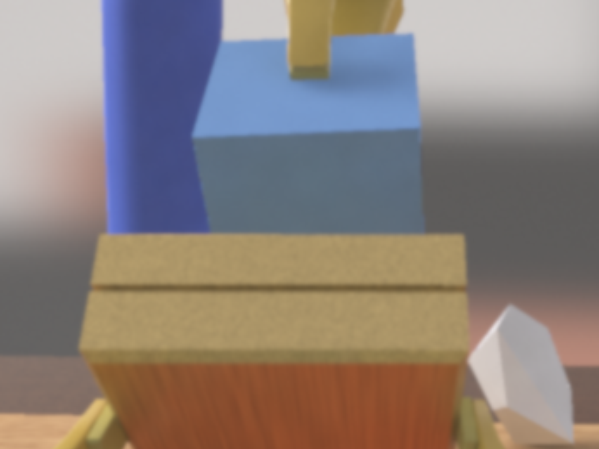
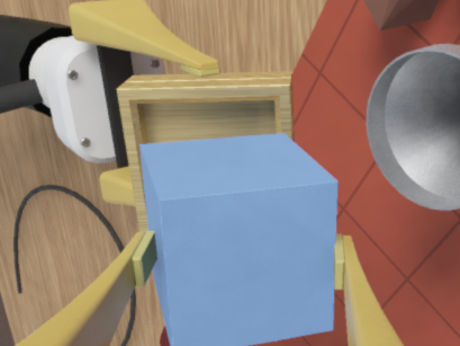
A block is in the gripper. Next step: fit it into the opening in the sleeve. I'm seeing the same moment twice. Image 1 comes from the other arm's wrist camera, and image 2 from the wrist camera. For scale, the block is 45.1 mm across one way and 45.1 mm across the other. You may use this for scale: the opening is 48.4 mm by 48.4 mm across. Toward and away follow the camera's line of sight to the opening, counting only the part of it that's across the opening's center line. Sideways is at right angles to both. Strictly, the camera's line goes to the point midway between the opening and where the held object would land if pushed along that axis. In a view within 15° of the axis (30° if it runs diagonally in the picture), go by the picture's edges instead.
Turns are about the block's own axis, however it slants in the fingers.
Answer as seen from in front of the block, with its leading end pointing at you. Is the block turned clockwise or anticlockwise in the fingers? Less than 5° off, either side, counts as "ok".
ok
